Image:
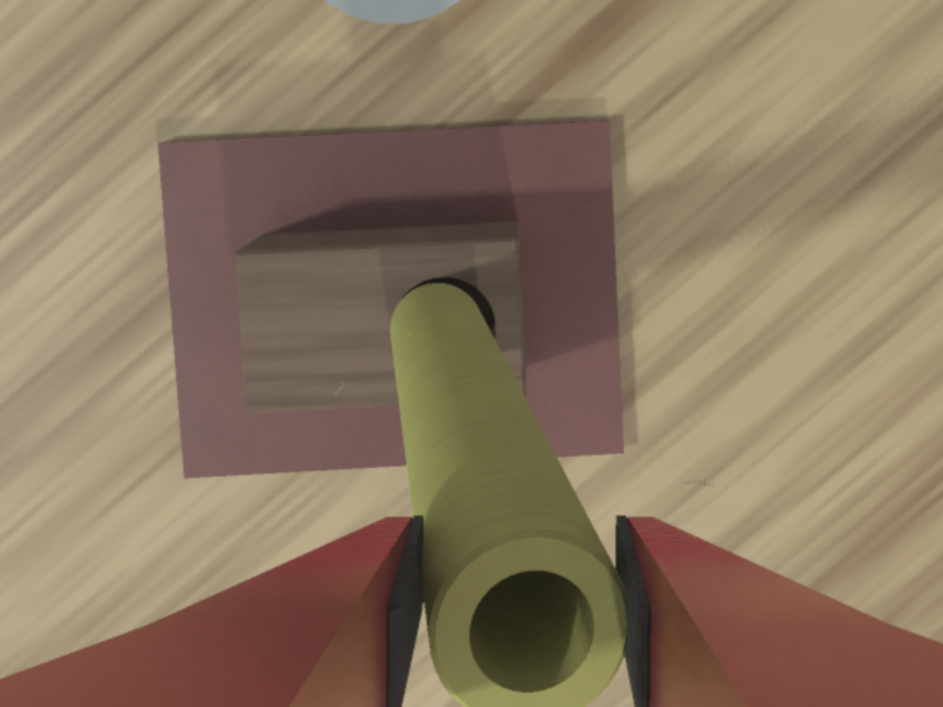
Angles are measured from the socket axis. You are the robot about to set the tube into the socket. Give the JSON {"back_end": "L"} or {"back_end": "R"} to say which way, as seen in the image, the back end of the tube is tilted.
{"back_end": "R"}
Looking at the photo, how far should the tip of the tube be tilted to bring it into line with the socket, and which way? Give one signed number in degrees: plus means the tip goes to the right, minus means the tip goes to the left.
7°
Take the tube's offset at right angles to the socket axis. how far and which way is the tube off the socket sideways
1.3 mm left
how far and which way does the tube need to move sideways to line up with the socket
1.3 mm right
